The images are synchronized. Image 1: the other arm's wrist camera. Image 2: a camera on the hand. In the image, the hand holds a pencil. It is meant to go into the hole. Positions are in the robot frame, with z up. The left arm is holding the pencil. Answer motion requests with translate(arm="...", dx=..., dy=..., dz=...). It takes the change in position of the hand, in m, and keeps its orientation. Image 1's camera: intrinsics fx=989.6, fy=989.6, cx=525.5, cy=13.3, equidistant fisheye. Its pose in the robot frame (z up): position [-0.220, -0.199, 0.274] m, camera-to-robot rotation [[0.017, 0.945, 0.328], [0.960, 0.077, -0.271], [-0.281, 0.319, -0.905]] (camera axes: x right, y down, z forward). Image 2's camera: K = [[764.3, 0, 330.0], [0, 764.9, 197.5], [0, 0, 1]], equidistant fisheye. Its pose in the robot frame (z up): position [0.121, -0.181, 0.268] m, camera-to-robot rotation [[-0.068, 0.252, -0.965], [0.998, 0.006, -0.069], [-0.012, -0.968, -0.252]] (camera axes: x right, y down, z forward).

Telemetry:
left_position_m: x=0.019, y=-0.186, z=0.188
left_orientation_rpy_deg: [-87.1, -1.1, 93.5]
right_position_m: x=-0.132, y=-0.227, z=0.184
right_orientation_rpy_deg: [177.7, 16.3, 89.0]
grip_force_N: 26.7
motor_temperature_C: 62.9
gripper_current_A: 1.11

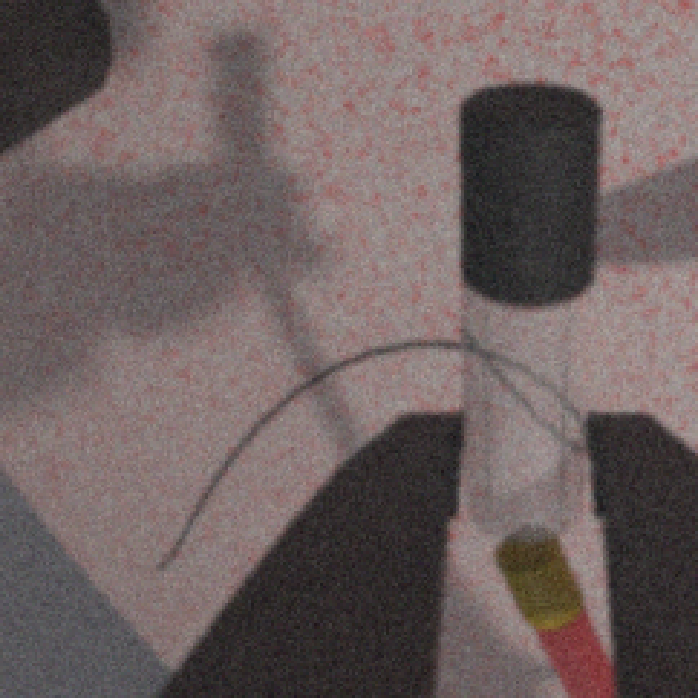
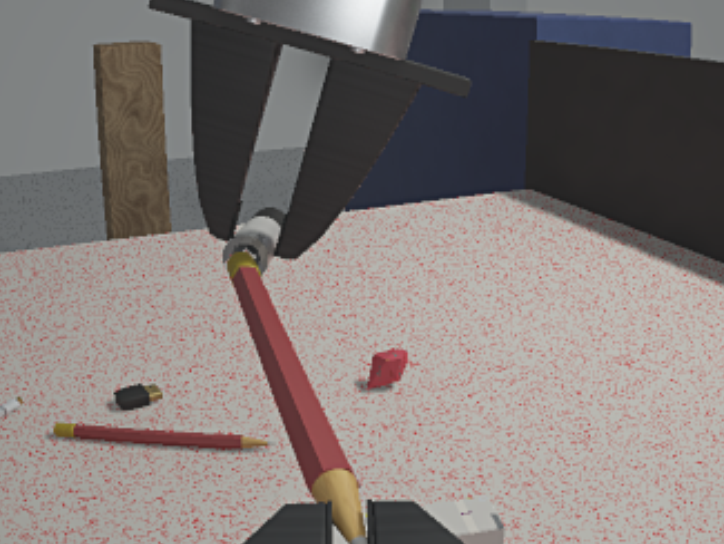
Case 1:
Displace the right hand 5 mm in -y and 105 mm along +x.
translate(arm="right", dx=0.105, dy=-0.005, dz=0.000)
